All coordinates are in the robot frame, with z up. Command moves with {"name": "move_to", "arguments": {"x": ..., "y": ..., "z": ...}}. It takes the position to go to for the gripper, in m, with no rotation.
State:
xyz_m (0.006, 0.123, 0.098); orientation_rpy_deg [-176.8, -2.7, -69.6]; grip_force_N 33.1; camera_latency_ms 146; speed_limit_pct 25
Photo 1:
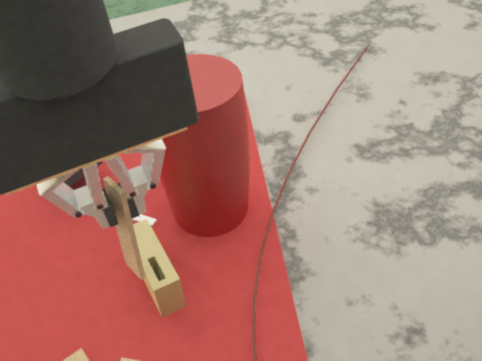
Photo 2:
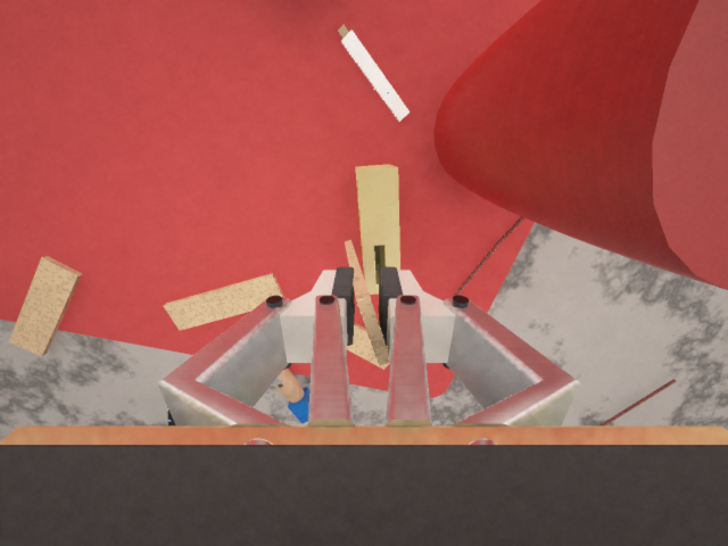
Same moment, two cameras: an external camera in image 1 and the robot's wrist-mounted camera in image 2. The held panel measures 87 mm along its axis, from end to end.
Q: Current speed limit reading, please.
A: 25%
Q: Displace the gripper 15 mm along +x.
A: {"name": "move_to", "arguments": {"x": 0.021, "y": 0.123, "z": 0.098}}
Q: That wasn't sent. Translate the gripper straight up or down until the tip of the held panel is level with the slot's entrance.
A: {"name": "move_to", "arguments": {"x": 0.006, "y": 0.123, "z": 0.097}}
